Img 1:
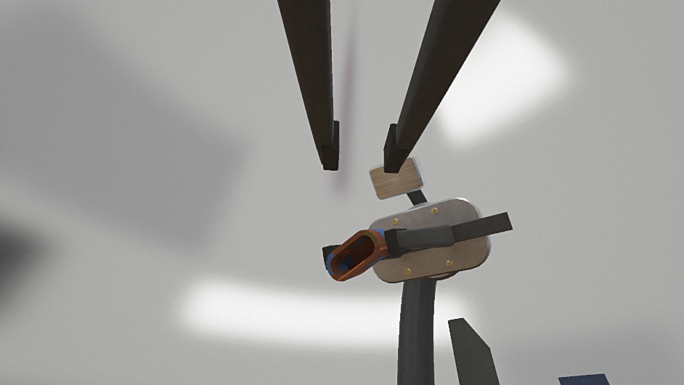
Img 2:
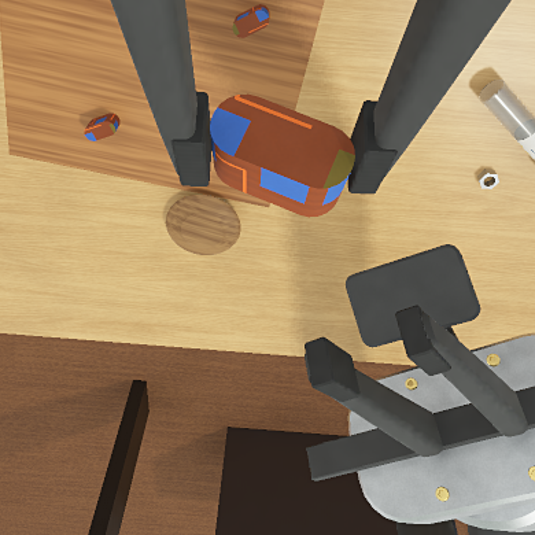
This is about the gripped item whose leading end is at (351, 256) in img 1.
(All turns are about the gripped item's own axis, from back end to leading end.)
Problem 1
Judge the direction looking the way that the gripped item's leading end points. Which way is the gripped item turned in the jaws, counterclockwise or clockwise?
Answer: clockwise

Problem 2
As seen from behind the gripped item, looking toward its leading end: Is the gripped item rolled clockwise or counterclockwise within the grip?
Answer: clockwise

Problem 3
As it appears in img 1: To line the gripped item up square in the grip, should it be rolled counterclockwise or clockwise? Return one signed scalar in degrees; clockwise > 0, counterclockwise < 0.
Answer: 21

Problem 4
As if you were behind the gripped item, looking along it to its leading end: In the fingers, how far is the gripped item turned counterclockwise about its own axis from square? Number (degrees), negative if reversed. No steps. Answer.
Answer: -21

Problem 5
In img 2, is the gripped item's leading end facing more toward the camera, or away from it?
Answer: away
